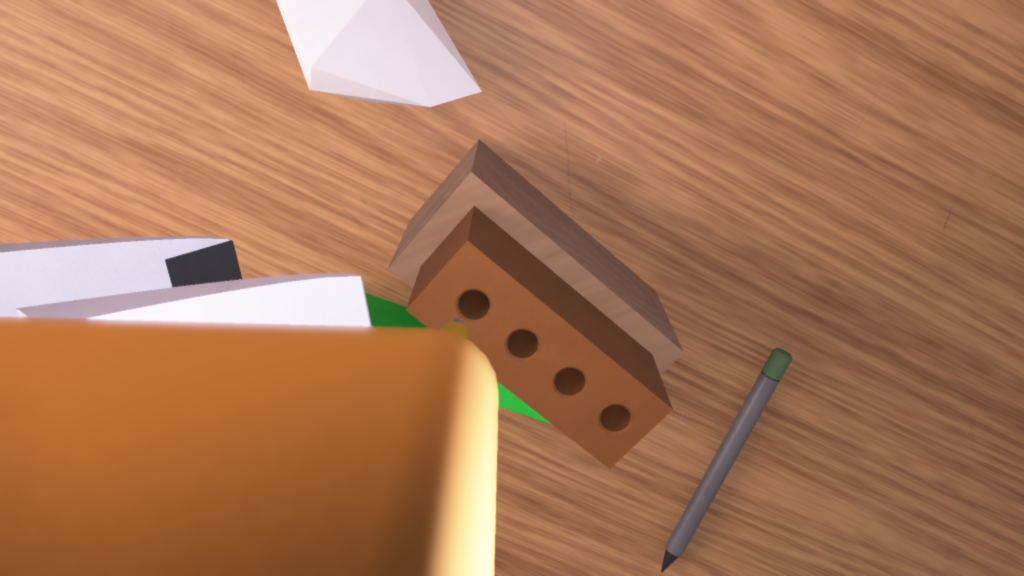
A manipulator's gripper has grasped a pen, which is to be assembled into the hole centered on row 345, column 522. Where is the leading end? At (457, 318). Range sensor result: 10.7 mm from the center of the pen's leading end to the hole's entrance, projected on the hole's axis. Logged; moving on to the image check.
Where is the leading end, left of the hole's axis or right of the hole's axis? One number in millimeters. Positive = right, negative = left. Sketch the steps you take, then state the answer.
Leading end at (457, 318), hole at (522, 345)
Gap along the axis ≈ 10.7 mm
Pushed straight in, it lands at (460, 305)
Its miss has a component of 65.1 px left
Scale that way ≈ 3.32 px/mm
Offset = 65.1 / 3.32 = 19.6 mm
Answer: -19.6
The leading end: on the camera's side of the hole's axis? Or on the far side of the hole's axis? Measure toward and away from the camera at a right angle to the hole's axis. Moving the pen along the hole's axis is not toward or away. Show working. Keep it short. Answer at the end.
Leading end at (457, 318), hole at (522, 345)
Gap along the axis ≈ 10.7 mm
Pushed straight in, it lands at (460, 305)
Its miss has a component of 35.3 px towards the camera
Scale that way ≈ 3.06 px/mm
Offset = 35.3 / 3.06 = 11.5 mm
Answer: camera's side
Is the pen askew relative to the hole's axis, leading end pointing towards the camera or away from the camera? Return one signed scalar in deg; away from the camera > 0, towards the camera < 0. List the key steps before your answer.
If it were straight, the pen would be seen about 23° from end-on
It's seen about 22° from end-on
Its rear end leans 23 - 22 = 1° towards the camera, so its leading end points away from the camera
Answer: 1
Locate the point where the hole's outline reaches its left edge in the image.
(507, 343)
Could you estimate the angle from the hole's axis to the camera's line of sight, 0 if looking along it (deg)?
24°
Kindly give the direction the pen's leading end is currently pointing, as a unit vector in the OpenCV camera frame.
[0.02, -0.34, 0.94]
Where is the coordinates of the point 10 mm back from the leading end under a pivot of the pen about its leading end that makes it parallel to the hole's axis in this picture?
(455, 332)
